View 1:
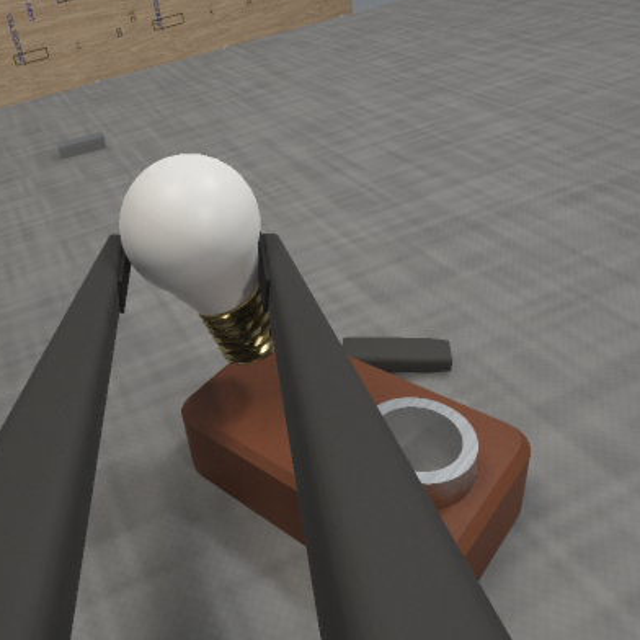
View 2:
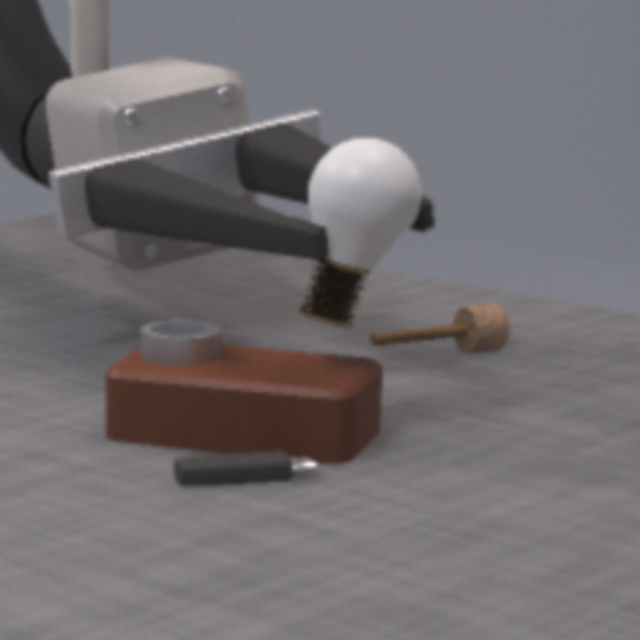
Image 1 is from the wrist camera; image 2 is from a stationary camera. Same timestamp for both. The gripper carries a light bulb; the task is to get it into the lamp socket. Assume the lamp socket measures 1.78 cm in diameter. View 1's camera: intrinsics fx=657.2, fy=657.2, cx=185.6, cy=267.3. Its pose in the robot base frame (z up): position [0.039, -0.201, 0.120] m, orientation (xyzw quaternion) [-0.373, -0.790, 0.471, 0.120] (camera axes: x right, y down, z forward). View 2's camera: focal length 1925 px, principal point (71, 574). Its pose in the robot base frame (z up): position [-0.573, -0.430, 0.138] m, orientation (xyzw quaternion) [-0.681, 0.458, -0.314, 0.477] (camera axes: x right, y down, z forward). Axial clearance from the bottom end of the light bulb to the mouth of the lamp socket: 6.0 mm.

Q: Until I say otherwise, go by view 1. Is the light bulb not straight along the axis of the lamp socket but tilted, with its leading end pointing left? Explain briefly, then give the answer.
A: Leading end at (254, 342)
50 mm back along its center line: (161, 173)
If it were straight, that would be at (228, 154)
The difference has a component of 68.4 px left
At about 4.72 px/mm, that's 68.4 / 4.72 = 14.5 mm
Its back end leans asin(14.5 / 50) = 17° that way, so its leading end points right
So: no

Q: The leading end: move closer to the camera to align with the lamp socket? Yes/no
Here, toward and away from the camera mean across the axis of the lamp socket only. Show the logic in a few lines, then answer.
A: View 1: leading end at (254, 342), lamp socket at (416, 437)
View 2: leading end at (325, 320), lamp socket at (181, 329)
Let g be the gap along the axis, d the offset away from view 1's camera, and s the offset to the right in view 1
s ≈ -34.5 mm
In view 1 it looks 18.5 mm out along the axis: 0.68 g + 0.72 d + 0.12 s = 18.5
In view 2 it looks 2.7 mm out along the axis: 0.97 g - 0.22 d - 0.07 s = 2.7
Solving: g = 6.1 mm, d = 25.7 mm
So: yes

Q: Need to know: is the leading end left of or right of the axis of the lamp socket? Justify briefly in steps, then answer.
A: Leading end at (254, 342), lamp socket at (416, 437)
Gap along the axis ≈ 6.0 mm
Pushed straight in, it lands at (256, 360)
Its miss has a component of 153.4 px left
Scale that way ≈ 4.44 px/mm
Offset = 153.4 / 4.44 = 34.5 mm
So: left
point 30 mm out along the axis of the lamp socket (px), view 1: (420, 324)
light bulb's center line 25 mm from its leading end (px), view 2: (352, 234)
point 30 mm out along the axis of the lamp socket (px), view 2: (182, 226)
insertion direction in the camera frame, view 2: [0.01, 0.94, 0.35]
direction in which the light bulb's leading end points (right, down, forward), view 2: [-0.27, 0.93, 0.25]
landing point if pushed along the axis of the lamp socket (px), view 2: (324, 341)
